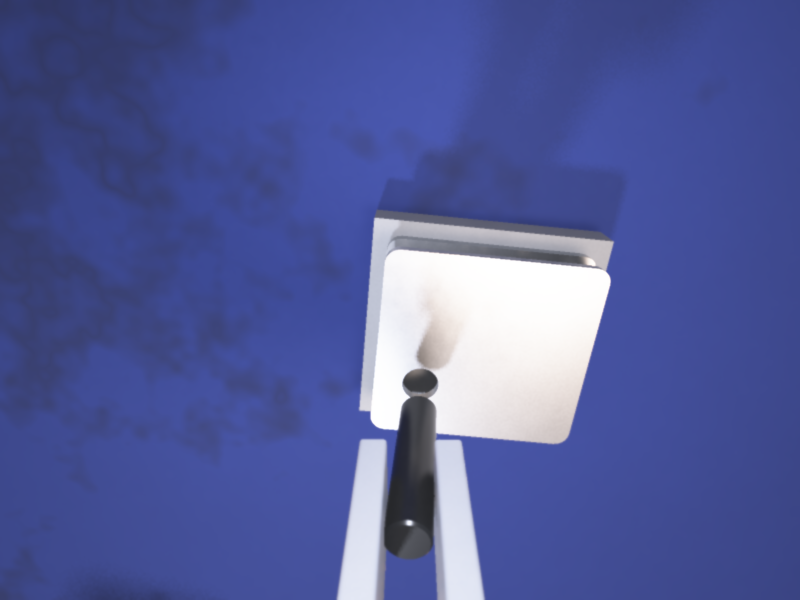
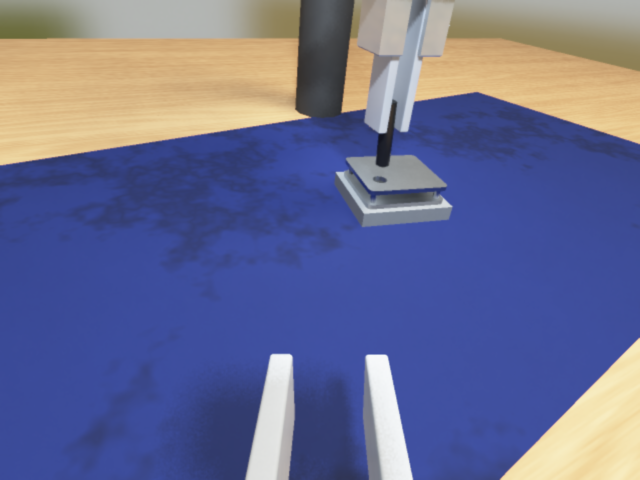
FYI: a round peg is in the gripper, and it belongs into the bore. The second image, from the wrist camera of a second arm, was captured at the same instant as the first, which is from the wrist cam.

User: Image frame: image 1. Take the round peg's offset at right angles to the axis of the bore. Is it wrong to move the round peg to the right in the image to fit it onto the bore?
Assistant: No

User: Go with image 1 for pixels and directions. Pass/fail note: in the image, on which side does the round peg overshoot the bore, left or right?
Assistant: Left

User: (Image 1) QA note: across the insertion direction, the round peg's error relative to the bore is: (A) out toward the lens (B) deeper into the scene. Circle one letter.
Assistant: B

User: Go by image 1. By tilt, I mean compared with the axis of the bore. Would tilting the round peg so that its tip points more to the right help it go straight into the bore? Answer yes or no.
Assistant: no
